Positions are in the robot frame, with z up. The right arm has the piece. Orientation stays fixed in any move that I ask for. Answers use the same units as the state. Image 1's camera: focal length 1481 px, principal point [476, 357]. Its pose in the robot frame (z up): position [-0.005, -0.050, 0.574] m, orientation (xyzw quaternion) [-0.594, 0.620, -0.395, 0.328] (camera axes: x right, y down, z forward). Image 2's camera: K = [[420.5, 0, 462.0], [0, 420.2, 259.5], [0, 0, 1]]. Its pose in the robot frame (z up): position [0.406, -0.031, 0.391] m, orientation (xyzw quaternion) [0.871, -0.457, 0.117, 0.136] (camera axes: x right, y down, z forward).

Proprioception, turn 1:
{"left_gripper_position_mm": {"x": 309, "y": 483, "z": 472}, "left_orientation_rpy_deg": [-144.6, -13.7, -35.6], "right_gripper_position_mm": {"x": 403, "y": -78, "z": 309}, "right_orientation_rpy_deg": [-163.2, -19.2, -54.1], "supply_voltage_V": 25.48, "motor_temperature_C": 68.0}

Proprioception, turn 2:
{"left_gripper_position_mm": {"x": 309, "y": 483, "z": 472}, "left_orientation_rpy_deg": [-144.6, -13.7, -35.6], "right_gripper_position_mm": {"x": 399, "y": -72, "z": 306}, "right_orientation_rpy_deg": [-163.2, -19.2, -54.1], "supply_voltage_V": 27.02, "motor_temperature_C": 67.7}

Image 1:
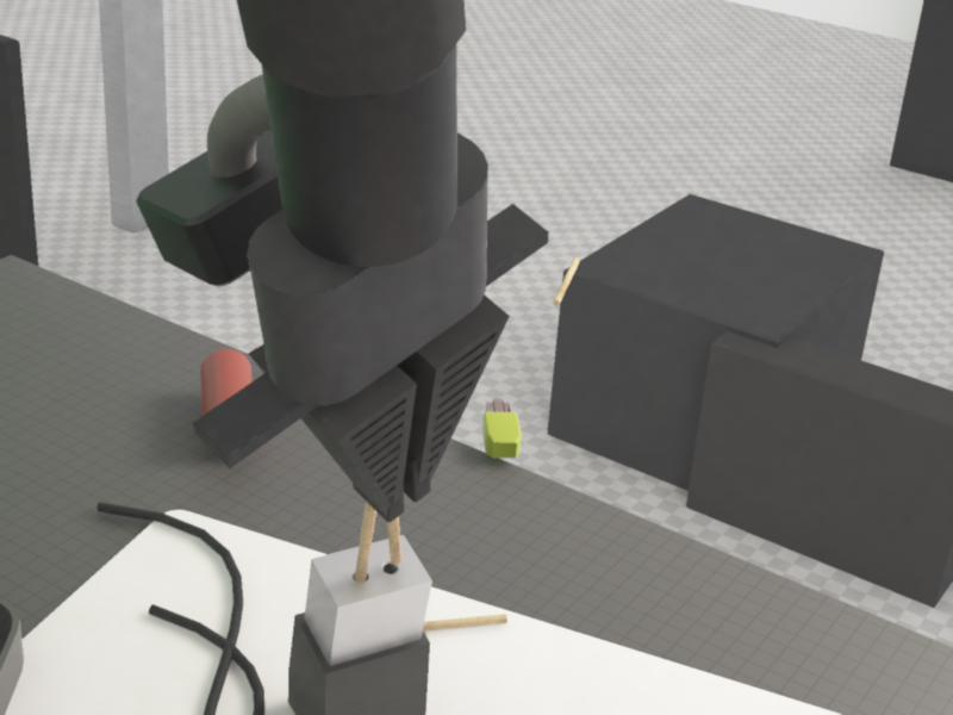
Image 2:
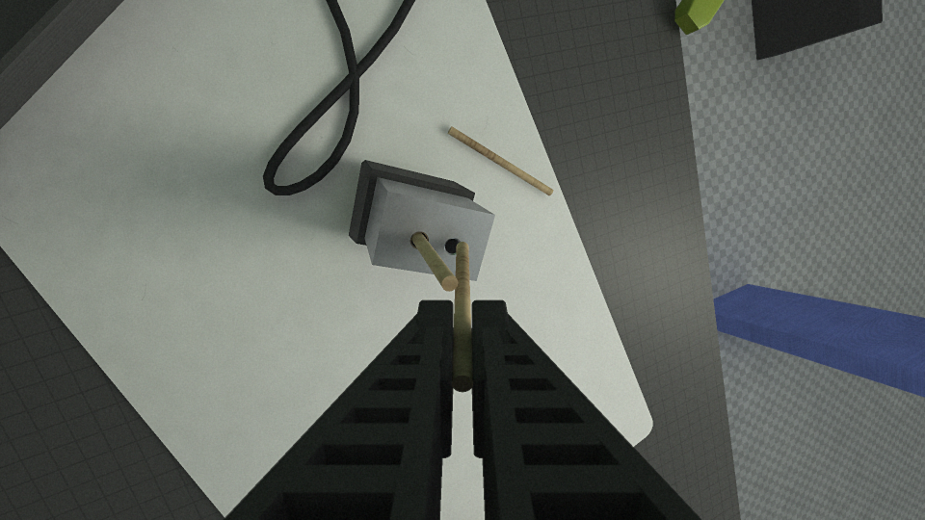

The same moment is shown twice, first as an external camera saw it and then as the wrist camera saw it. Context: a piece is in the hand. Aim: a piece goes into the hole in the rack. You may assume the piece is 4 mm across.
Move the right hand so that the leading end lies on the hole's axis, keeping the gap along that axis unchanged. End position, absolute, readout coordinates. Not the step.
{"x": 397, "y": -70, "z": 306}
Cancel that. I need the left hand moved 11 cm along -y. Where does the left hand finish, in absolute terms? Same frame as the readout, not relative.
{"x": 309, "y": 373, "z": 472}
